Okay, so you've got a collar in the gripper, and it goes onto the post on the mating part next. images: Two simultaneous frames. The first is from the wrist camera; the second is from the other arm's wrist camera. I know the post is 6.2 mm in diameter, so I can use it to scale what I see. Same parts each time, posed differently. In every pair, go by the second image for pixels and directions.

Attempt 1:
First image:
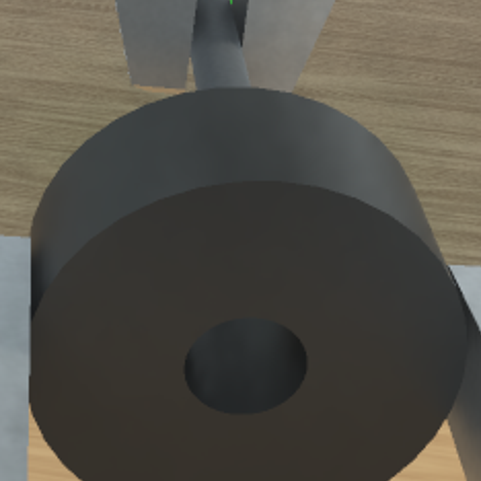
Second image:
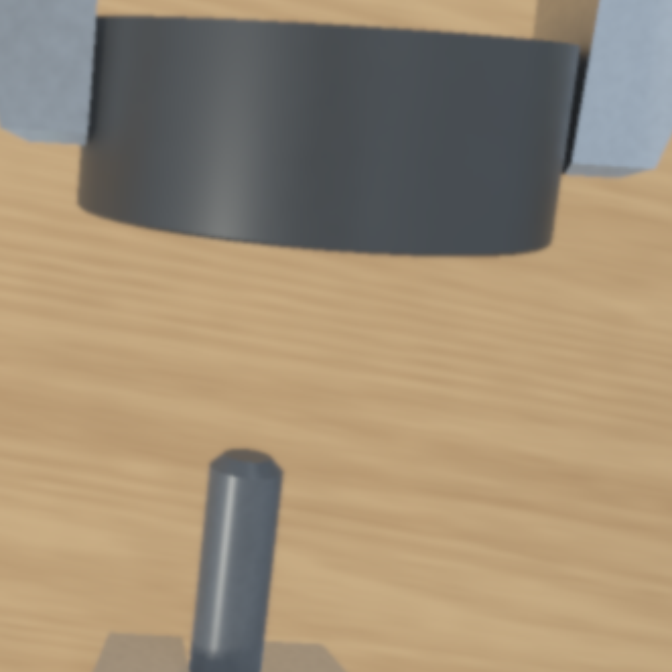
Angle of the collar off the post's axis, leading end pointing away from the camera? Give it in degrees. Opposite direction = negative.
0

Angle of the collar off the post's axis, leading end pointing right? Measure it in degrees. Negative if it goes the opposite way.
0

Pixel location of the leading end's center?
[306, 221]

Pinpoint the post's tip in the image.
[247, 455]

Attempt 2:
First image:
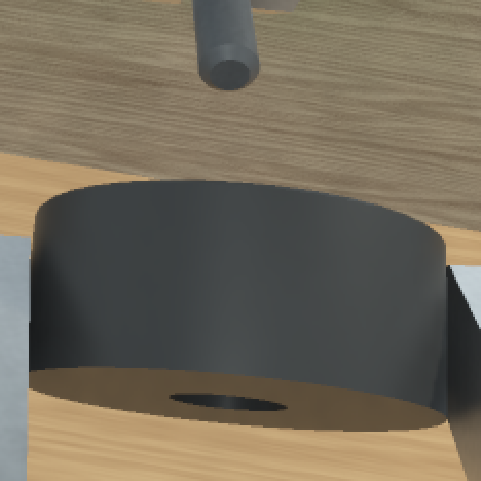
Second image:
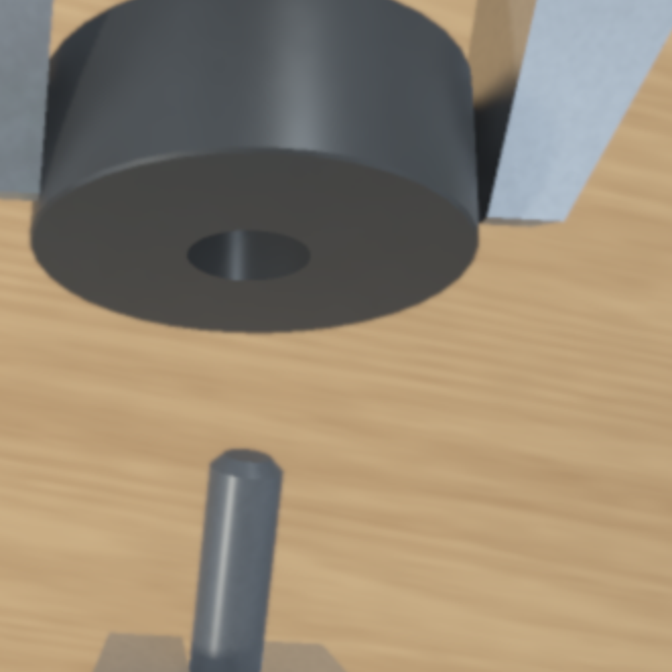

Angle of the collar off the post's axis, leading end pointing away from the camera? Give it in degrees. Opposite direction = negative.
-31

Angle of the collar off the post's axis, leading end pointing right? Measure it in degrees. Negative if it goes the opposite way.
5

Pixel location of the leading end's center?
[248, 256]

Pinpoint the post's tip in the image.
[247, 455]

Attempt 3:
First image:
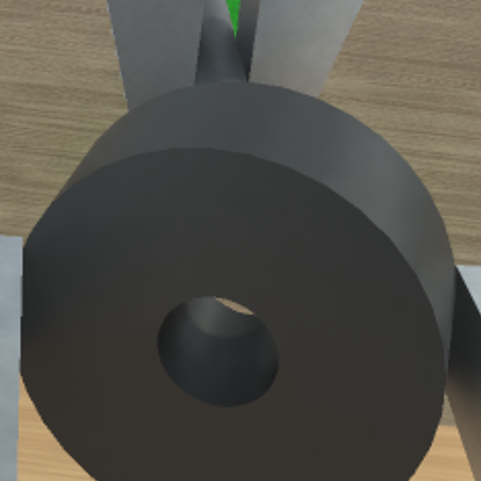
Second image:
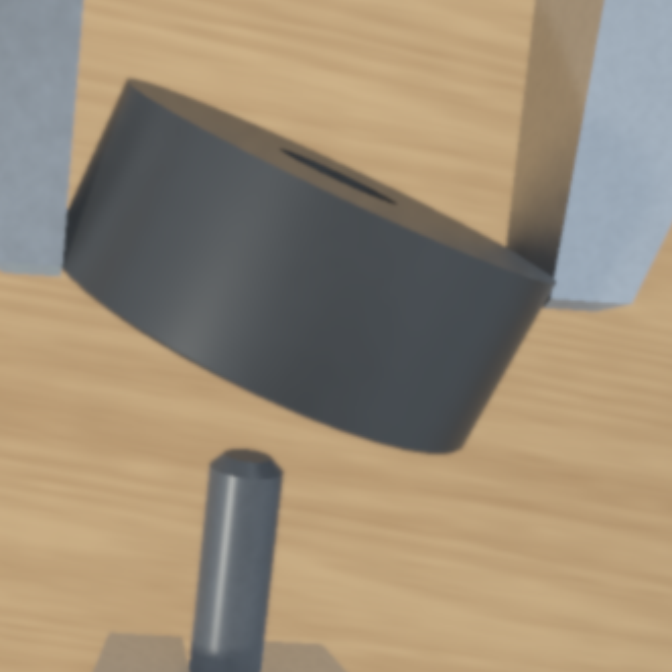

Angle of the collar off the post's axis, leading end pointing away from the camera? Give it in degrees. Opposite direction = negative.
1

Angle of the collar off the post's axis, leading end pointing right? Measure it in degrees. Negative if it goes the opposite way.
-20

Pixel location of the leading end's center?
[255, 338]

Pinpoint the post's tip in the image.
[247, 455]

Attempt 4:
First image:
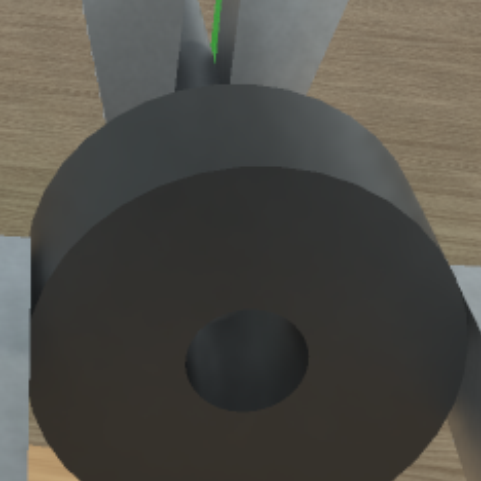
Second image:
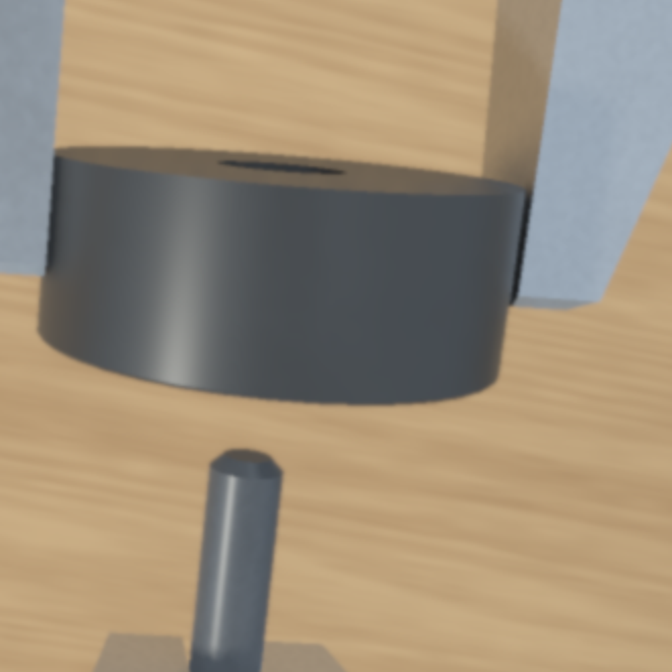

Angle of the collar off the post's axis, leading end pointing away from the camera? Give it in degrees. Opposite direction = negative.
0

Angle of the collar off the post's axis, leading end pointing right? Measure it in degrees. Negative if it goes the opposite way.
0

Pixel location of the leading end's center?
[262, 348]

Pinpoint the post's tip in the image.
[247, 455]
